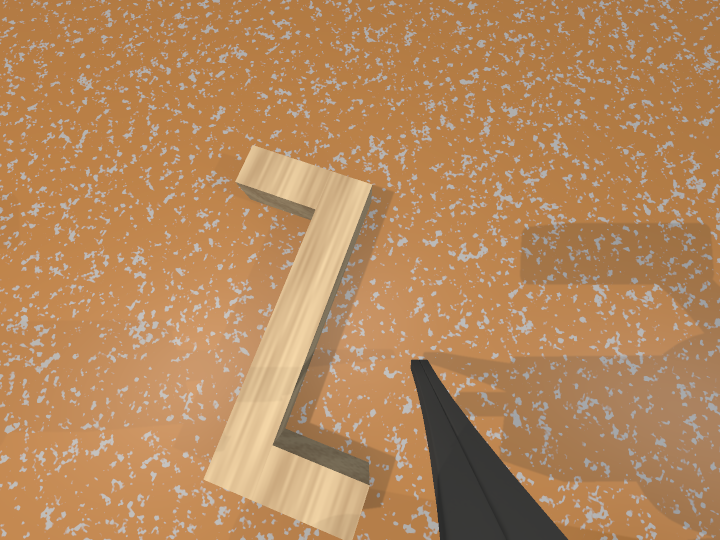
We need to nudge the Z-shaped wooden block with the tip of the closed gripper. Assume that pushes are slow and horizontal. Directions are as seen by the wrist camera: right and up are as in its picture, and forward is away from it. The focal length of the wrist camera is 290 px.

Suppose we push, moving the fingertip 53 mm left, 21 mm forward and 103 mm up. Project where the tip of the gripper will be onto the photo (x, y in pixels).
(311, 159)

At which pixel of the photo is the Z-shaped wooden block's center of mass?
(300, 318)

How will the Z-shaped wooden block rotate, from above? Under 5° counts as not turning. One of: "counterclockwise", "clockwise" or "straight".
counterclockwise
